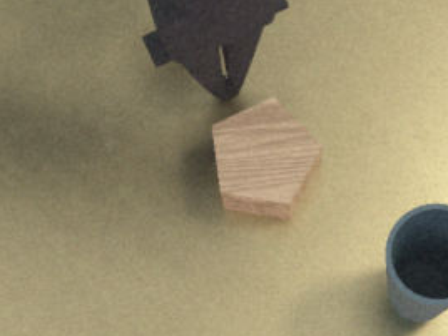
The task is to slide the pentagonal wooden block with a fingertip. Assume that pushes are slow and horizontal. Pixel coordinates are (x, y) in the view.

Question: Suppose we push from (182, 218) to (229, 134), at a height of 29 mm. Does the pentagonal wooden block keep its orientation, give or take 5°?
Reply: No.
